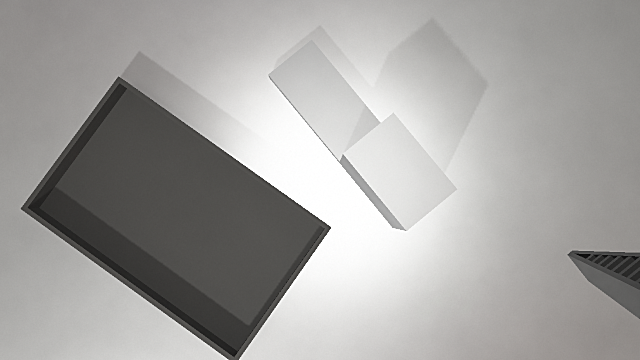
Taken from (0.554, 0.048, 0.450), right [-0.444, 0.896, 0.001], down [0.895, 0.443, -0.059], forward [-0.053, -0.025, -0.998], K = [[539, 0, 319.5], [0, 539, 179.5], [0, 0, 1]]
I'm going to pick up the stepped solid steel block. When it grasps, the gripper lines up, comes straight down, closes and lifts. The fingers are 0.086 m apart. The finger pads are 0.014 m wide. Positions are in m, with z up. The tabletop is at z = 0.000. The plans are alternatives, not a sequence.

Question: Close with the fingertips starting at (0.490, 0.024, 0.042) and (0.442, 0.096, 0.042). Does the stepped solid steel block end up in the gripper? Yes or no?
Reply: No

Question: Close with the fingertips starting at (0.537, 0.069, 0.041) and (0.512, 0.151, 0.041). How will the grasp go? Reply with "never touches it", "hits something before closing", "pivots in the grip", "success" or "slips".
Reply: slips

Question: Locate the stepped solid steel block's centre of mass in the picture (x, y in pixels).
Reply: (379, 160)
